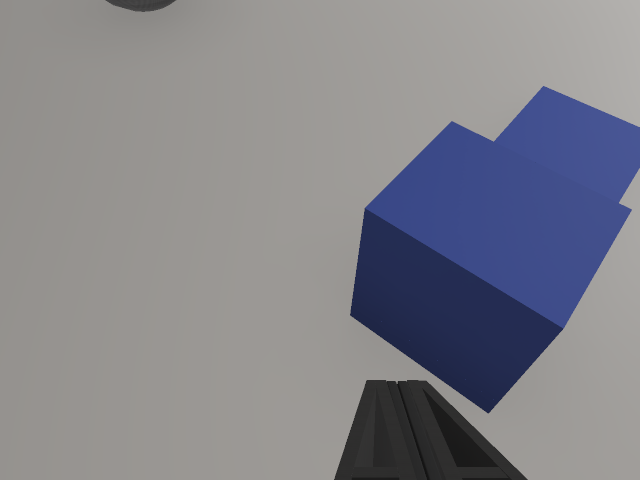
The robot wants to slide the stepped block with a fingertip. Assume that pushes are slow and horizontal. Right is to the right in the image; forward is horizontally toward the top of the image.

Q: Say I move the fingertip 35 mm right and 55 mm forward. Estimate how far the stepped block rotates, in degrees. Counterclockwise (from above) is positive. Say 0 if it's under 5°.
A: 0

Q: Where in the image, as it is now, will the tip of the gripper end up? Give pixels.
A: [510, 209]

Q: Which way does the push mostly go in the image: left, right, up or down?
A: up

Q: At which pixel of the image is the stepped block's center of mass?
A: [497, 238]

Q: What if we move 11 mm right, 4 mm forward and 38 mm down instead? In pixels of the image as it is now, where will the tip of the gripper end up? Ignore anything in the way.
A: [416, 450]

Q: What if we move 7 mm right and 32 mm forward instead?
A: [413, 281]
